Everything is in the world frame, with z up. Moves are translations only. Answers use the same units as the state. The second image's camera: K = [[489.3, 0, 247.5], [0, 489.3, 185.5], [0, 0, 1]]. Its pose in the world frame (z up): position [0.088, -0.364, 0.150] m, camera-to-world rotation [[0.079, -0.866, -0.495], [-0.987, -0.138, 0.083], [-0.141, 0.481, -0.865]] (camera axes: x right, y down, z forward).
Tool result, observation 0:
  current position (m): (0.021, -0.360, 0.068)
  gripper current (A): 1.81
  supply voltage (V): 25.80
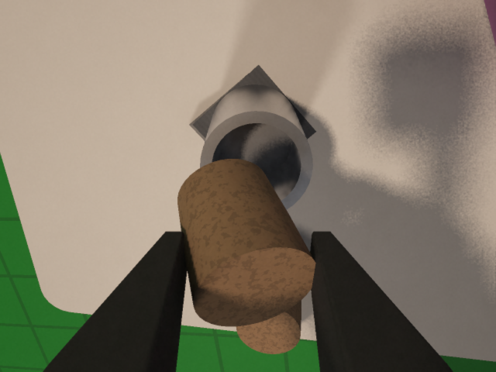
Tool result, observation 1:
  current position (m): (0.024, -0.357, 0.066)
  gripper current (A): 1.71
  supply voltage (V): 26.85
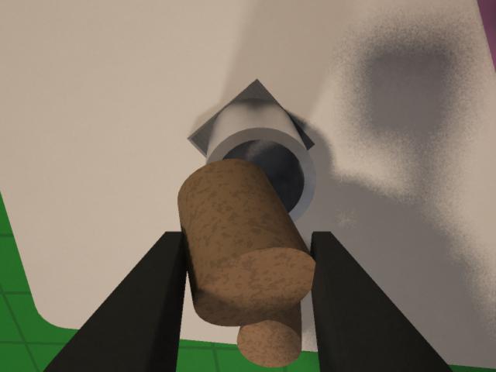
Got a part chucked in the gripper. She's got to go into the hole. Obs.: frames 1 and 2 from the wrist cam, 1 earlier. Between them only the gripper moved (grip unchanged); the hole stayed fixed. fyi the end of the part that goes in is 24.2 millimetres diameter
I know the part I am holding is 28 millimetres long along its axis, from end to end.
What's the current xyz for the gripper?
(0.024, -0.357, 0.066)
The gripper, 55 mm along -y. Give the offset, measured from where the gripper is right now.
(0.000, -0.055, 0.000)
